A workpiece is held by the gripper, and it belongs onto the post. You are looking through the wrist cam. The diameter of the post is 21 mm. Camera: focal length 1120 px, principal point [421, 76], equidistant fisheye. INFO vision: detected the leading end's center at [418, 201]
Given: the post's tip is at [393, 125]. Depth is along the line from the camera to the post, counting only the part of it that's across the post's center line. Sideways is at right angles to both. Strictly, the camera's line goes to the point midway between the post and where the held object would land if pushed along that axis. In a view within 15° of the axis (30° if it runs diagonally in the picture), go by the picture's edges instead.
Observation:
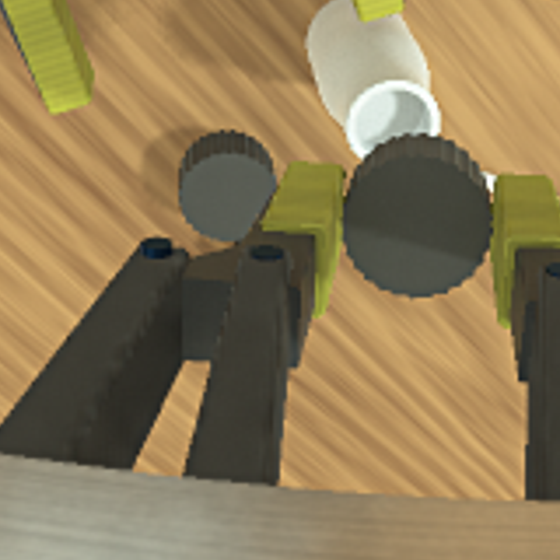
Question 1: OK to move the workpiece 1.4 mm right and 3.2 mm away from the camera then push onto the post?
Not yet. Swing the workpiece's rear end 8° right and 13° away from the camera, pivoting on its leading end. Then make that move, and push it straight on.
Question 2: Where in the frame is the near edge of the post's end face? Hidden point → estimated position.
[376, 86]
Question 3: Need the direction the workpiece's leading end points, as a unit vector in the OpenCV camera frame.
[0.02, -0.21, 0.98]
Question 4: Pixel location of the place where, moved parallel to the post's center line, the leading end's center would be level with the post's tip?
[382, 115]
